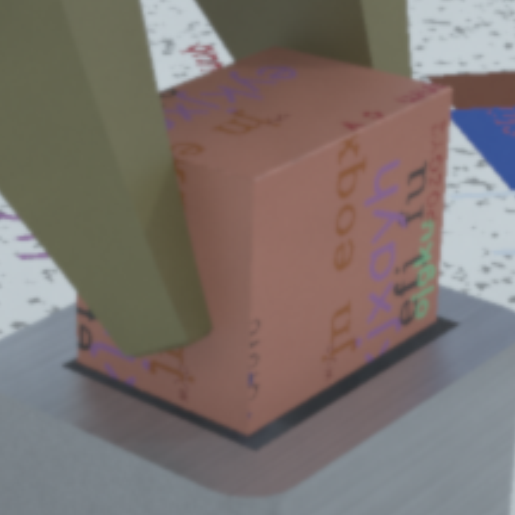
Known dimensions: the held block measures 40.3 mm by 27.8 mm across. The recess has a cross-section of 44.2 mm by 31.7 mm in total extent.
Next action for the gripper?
It's lined up and straight, so slide it straight in.
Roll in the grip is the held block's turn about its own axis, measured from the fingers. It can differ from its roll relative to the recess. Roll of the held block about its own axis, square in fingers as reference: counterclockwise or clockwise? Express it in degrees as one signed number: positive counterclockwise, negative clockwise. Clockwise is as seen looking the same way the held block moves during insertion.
0
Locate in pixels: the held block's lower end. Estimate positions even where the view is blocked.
(259, 342)
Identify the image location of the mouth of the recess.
(263, 344)
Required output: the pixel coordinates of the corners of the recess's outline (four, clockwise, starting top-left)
(60, 365), (269, 258), (461, 323), (255, 451)
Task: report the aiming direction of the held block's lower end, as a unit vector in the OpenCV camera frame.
[0.05, 0.92, 0.40]
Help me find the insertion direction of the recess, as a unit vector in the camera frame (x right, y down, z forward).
[0.05, 0.92, 0.40]
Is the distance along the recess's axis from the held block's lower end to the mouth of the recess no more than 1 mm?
Yes
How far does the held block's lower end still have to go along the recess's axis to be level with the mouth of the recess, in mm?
0 mm
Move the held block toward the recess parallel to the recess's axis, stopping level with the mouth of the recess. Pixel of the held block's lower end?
(259, 343)
